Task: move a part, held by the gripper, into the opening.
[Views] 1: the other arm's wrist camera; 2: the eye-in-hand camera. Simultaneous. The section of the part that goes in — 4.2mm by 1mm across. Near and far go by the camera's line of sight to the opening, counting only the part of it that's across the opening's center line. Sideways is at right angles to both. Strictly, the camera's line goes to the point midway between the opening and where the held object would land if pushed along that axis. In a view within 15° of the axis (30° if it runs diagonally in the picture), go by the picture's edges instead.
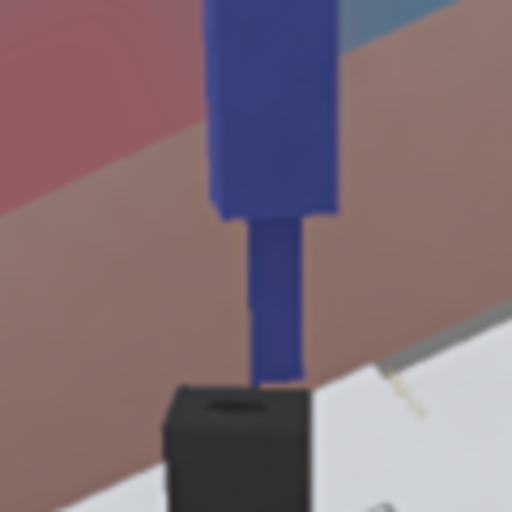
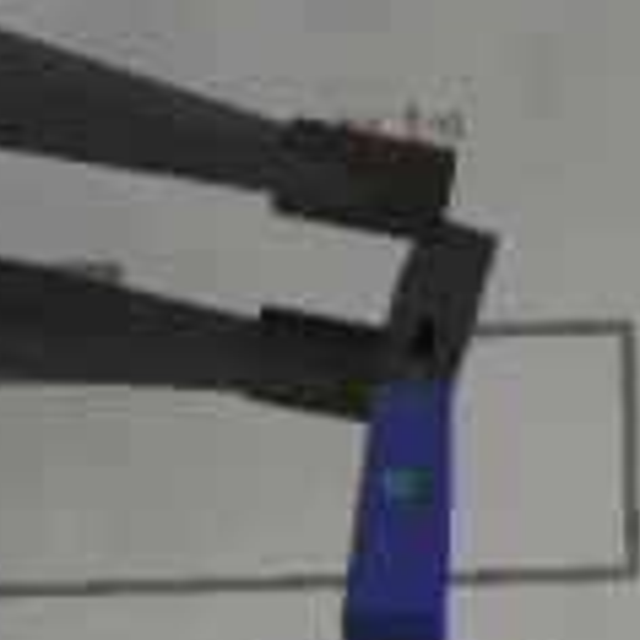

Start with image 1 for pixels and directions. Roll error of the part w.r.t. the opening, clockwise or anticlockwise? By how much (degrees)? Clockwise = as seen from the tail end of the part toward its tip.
Can't tell exactly from this view: probably between 3.0° clockwise and 25.0° anticlockwise. I'd look again from closer, or from another side.

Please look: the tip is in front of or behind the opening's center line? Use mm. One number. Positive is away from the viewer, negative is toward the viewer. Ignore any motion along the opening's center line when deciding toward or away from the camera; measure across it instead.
0.1

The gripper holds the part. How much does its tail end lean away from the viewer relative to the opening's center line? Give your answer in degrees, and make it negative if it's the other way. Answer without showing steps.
5.1

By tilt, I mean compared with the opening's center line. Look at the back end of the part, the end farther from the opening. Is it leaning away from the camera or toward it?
Away
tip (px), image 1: (276, 381)
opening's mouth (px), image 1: (238, 405)
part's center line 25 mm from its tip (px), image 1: (270, 45)
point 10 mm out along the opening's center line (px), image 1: (233, 285)
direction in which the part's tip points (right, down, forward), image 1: [0.00, 0.89, 0.46]
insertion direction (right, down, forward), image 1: [0.01, 0.84, 0.54]
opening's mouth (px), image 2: (423, 341)
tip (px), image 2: (417, 379)
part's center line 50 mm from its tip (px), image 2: (398, 612)
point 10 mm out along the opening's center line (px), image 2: (411, 374)
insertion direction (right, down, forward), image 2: [0.08, -0.47, 0.88]
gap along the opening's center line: 2.0 mm
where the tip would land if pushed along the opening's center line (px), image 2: (420, 372)
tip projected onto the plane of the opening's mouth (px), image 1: (277, 404)

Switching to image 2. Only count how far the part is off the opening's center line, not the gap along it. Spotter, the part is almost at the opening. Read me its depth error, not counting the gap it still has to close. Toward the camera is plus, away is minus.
-3.0 mm

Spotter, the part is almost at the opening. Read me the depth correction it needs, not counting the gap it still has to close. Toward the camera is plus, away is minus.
+3.0 mm
